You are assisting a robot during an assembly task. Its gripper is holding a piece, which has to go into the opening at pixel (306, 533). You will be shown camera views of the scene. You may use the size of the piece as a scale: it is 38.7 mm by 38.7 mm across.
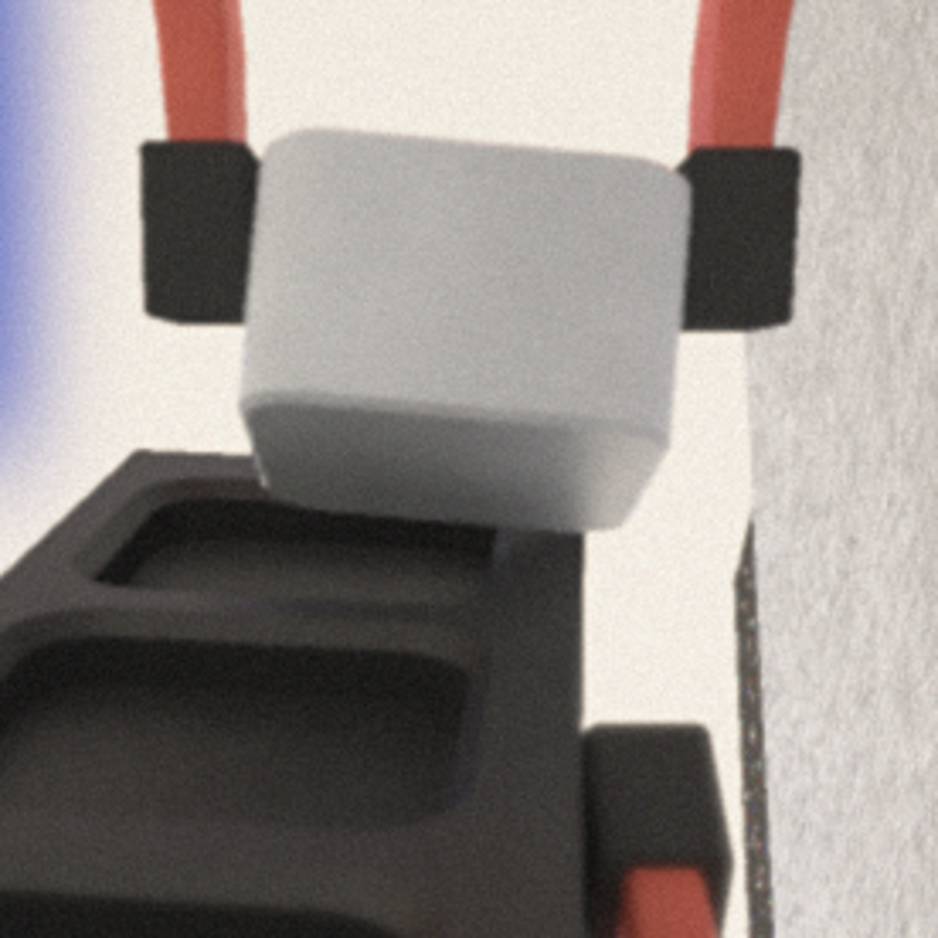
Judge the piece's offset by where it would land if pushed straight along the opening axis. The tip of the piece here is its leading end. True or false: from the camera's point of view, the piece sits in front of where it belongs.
True
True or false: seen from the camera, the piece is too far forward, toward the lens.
True
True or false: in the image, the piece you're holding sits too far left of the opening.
False
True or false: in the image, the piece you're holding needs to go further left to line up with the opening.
True
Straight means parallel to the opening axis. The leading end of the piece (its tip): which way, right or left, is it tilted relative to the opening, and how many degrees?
Left, 5°
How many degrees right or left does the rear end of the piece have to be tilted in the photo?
5° left.
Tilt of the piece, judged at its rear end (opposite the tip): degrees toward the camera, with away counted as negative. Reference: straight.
-29°
